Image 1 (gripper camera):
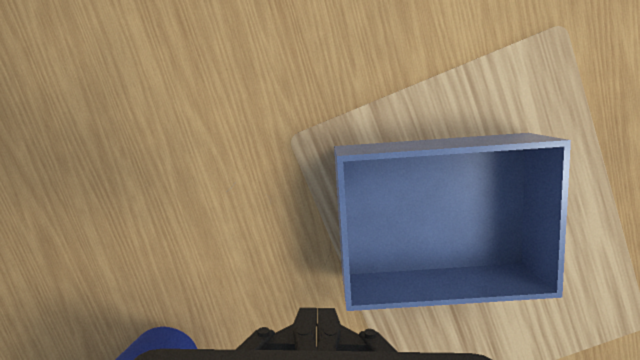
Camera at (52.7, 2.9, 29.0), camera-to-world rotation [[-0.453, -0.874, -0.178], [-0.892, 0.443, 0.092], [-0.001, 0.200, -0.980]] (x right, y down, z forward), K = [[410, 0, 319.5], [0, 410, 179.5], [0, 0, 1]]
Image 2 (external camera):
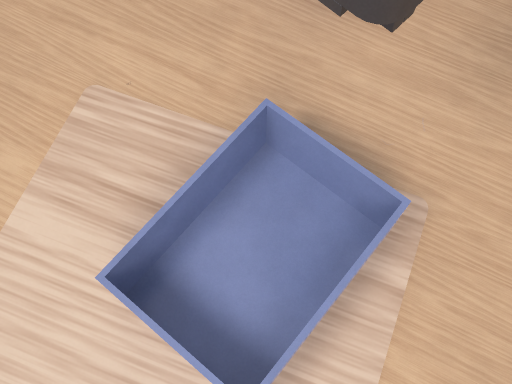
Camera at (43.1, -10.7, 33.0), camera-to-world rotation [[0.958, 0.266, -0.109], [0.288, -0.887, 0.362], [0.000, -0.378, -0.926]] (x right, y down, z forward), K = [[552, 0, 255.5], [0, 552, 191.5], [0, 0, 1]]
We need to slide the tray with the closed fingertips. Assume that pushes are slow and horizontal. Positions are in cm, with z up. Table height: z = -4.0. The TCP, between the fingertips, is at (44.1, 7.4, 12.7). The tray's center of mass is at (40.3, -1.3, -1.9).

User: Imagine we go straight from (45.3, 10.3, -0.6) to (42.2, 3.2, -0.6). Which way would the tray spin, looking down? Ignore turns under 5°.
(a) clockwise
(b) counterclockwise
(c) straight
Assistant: c
